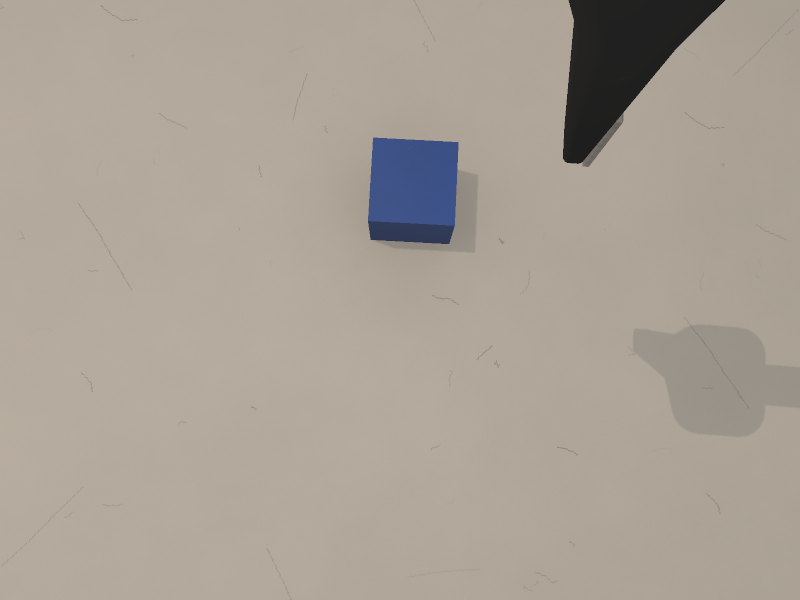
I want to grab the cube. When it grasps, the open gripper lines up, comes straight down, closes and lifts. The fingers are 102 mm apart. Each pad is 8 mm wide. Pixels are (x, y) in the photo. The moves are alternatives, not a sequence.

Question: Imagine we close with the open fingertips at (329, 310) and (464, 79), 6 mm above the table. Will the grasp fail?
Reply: No

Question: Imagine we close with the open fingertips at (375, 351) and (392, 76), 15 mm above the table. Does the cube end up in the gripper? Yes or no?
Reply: Yes

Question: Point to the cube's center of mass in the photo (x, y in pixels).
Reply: (412, 193)

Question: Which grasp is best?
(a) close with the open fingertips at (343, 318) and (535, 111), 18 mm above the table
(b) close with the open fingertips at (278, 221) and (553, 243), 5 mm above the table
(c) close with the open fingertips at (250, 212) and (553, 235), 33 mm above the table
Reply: (b)

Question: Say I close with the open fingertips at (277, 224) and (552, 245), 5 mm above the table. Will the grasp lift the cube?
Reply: Yes.

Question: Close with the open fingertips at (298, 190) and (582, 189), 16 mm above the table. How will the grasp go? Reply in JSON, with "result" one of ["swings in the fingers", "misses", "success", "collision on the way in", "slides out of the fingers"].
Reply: {"result": "success"}

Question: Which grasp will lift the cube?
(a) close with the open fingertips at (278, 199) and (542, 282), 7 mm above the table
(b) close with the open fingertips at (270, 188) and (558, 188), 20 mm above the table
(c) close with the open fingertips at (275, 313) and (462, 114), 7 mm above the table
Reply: (b)
